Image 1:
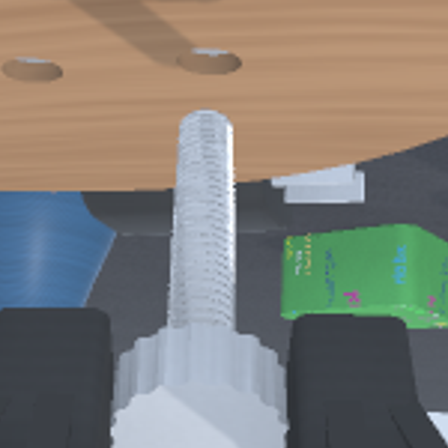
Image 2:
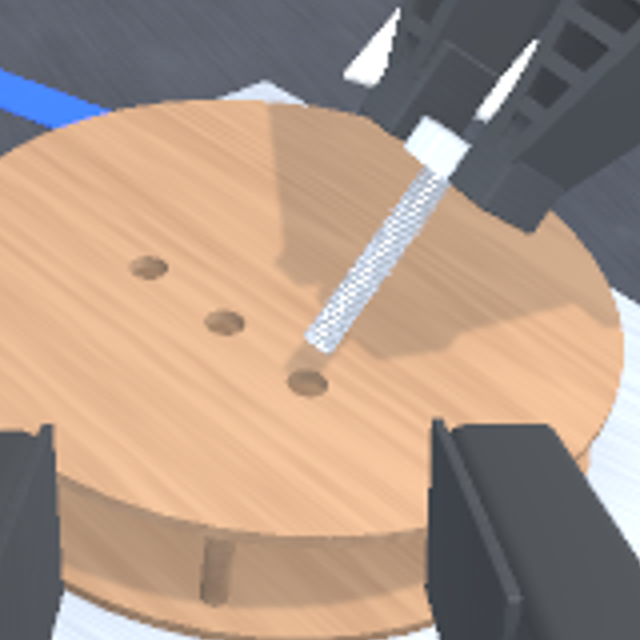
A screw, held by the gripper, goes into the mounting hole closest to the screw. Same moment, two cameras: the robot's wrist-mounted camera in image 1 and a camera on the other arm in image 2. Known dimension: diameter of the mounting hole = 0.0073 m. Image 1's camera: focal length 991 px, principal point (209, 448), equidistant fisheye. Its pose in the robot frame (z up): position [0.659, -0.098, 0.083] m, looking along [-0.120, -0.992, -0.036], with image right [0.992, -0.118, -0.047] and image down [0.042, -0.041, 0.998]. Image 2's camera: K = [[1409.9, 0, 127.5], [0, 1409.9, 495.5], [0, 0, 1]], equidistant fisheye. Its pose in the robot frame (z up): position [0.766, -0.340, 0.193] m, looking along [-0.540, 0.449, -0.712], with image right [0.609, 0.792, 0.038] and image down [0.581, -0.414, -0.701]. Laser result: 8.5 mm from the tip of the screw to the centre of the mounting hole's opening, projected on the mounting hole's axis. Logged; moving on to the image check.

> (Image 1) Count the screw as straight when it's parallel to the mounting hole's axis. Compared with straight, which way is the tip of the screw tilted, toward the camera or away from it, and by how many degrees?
Away from the camera, 33.9°

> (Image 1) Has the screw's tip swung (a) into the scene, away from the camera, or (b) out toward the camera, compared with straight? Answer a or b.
a
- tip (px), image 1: (205, 129)
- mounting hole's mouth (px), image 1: (209, 62)
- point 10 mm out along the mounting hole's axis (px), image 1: (204, 145)
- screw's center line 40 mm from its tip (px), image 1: (198, 424)
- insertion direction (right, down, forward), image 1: [0.05, -1.00, 0.04]
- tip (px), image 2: (317, 343)
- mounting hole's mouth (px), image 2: (307, 383)
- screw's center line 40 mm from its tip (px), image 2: (455, 149)
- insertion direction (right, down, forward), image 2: [-0.04, 0.70, 0.71]
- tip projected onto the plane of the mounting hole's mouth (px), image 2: (311, 382)
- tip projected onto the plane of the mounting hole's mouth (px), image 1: (209, 59)

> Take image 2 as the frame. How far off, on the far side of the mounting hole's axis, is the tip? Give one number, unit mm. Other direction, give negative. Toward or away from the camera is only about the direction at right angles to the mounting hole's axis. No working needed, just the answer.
0
